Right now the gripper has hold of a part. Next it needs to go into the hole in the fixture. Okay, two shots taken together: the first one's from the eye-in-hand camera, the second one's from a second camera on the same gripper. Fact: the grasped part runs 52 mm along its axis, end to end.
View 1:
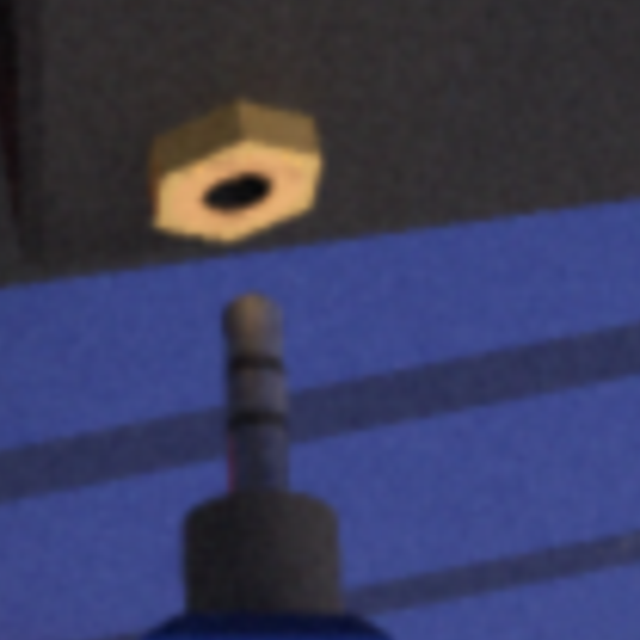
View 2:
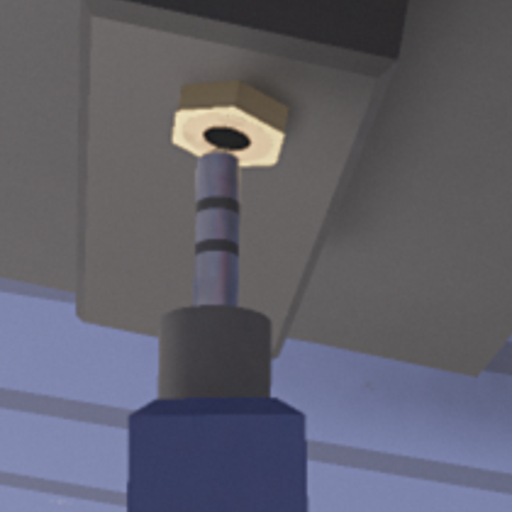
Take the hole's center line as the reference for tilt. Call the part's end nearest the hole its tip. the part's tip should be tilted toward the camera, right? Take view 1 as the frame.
yes

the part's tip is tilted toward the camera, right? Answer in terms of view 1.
no
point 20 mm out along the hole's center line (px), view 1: [310, 519]

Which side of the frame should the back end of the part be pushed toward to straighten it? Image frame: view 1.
Right
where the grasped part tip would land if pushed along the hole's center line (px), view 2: [228, 107]
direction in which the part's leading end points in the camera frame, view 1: [-0.03, -0.96, 0.29]
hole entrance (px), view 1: [238, 193]
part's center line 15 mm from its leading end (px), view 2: [215, 335]
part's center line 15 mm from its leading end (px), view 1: [260, 539]
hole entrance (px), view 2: [227, 138]

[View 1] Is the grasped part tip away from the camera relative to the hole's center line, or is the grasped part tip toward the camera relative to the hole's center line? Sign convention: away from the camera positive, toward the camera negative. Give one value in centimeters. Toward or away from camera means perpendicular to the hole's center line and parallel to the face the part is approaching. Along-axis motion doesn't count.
+0.51

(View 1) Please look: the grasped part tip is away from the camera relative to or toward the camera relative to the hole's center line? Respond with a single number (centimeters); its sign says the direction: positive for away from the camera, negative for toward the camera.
+0.51
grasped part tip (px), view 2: [218, 155]
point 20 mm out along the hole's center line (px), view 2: [182, 359]
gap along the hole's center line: 0.43 cm
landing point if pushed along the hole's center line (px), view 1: [237, 238]
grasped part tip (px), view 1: [251, 304]
